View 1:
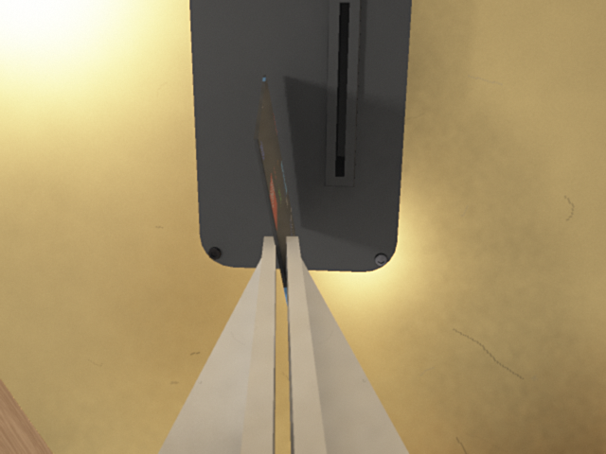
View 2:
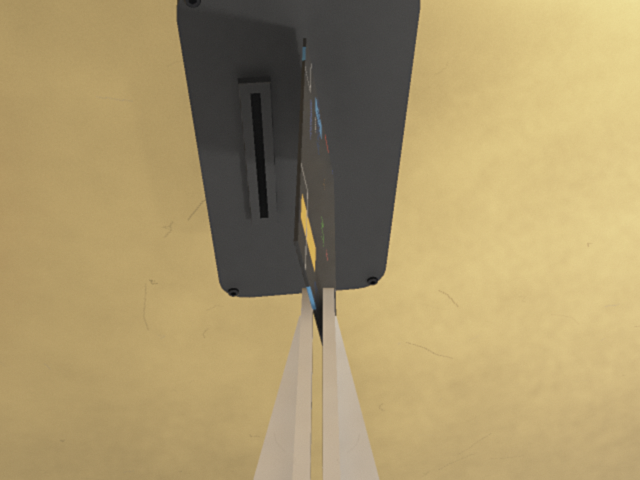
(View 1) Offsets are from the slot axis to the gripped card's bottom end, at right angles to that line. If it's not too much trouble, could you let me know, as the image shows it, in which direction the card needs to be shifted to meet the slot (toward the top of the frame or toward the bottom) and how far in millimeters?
Toward the top of the frame, 20.5 mm

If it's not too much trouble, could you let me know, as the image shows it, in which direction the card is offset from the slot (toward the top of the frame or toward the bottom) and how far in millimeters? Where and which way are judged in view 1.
Toward the bottom of the frame, 20.5 mm

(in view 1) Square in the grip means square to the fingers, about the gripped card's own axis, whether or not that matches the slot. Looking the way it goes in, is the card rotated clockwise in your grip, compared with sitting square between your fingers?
No

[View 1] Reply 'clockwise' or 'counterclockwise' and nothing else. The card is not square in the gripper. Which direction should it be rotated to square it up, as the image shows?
clockwise

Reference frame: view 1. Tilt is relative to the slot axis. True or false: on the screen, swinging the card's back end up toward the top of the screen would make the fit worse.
False

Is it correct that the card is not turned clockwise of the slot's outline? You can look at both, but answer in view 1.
Yes

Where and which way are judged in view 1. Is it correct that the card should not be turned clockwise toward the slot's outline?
No

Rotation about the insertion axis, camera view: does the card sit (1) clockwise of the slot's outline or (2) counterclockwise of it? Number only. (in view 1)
2

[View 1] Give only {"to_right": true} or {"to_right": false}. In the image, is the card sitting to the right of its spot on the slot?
{"to_right": false}

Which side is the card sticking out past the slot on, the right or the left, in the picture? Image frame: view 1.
left

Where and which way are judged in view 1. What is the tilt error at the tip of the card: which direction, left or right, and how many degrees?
Left, 6.6°
